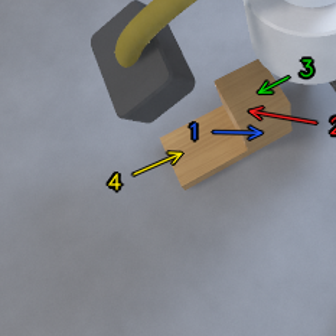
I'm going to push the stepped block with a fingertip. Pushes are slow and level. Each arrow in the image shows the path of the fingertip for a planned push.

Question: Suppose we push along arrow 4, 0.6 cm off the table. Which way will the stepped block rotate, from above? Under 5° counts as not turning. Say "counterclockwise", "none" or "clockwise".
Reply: none
